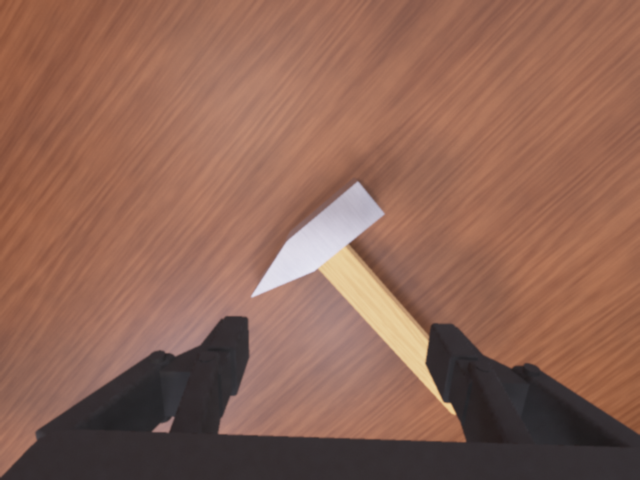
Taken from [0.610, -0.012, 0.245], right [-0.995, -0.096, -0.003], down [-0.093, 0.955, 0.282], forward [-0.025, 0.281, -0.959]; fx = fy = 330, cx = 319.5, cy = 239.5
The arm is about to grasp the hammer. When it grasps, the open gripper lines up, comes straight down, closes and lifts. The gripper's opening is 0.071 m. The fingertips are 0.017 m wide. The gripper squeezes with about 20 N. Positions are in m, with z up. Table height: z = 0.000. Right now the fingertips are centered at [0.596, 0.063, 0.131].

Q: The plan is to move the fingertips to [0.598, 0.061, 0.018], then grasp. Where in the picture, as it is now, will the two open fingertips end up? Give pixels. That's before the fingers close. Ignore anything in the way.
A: [278, 246] and [376, 250]

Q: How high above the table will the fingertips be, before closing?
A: 0.018 m

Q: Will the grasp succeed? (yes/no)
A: no
